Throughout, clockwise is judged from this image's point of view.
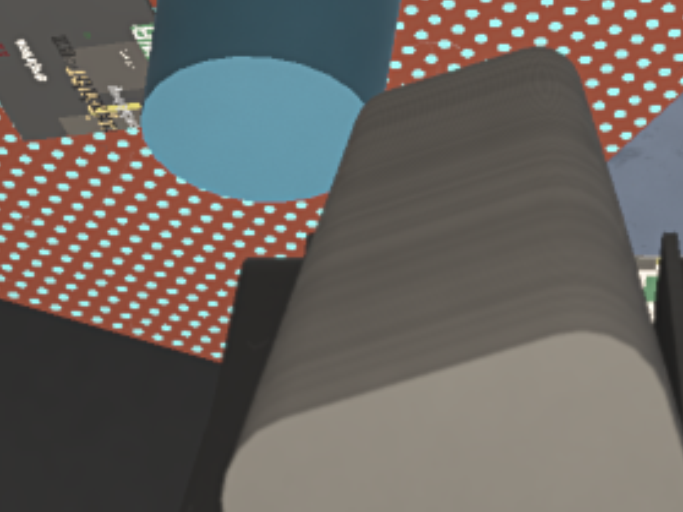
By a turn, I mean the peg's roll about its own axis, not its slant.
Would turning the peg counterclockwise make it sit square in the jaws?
No

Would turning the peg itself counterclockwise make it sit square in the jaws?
No
